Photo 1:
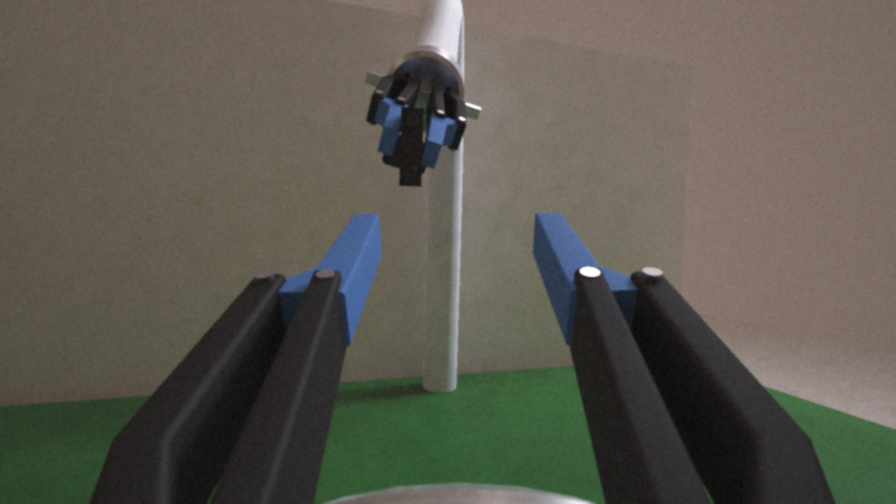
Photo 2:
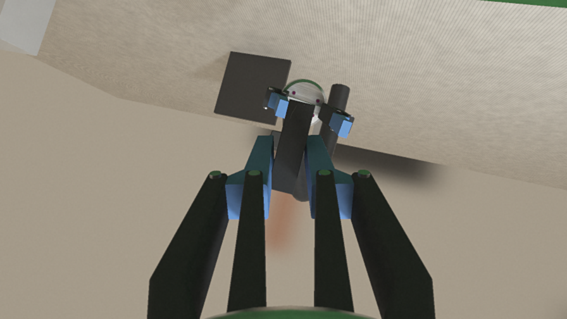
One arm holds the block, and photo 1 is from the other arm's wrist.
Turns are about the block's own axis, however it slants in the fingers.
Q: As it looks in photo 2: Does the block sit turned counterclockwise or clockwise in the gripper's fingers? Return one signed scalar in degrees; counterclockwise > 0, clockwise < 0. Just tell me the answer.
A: -14

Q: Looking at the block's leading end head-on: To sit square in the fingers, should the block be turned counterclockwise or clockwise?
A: clockwise
